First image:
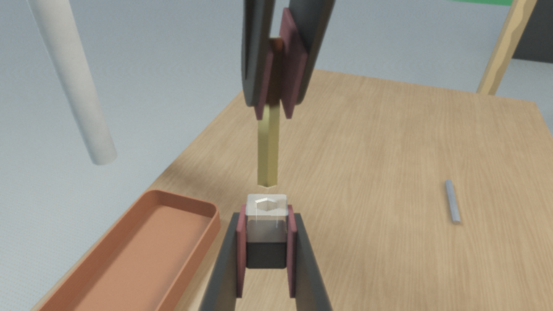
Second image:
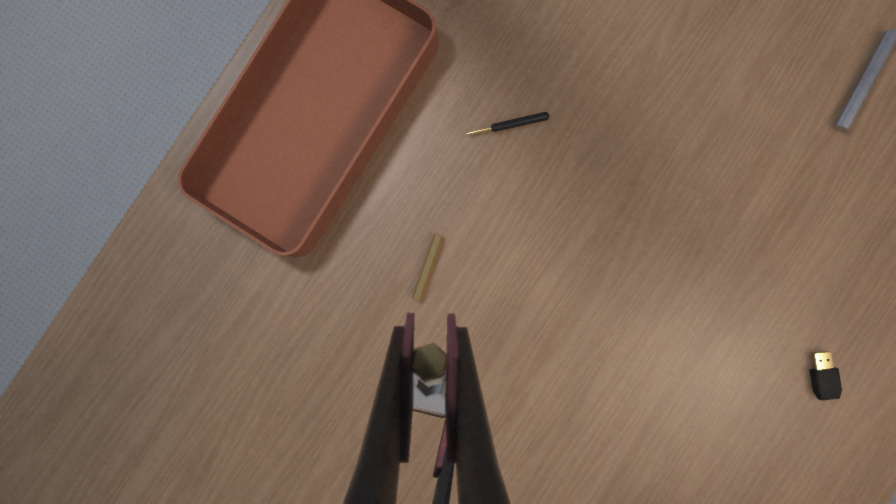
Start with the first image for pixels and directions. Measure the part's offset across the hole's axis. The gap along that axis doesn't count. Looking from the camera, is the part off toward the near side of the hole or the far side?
Far side
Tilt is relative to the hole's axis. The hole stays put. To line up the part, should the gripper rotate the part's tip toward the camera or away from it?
Rotate the tip 5° toward the camera.
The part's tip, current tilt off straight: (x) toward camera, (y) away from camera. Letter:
y
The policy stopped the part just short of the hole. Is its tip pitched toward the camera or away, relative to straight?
Its tip is pitched away from the camera.
